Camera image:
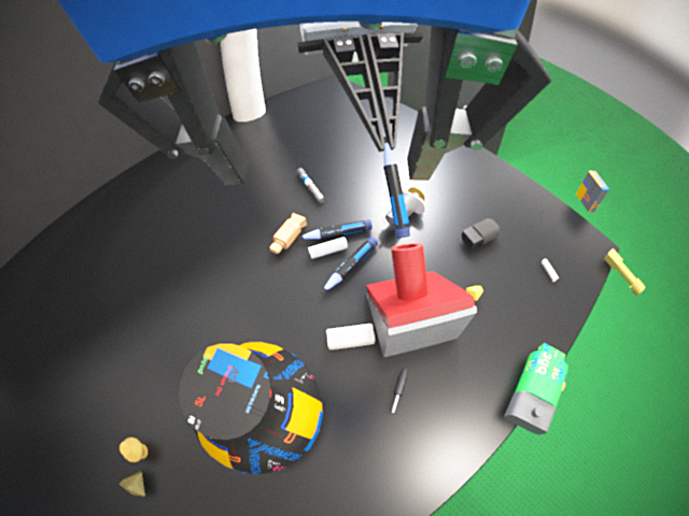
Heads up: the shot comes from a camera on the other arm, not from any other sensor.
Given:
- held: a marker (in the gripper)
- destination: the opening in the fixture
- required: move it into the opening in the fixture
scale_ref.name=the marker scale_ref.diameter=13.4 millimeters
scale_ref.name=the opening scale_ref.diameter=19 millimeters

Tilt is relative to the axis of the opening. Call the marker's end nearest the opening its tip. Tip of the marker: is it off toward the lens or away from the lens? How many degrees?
Toward the lens, 5°
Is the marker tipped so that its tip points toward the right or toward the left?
Its tip points toward the right.
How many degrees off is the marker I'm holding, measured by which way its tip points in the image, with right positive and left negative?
2°
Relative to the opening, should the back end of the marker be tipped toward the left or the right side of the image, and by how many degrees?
Toward the right side, 2 degrees
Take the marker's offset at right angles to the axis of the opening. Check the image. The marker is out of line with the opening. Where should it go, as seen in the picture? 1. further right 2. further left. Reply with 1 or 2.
1
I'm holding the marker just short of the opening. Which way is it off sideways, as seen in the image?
Left.
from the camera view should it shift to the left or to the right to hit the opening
to the right
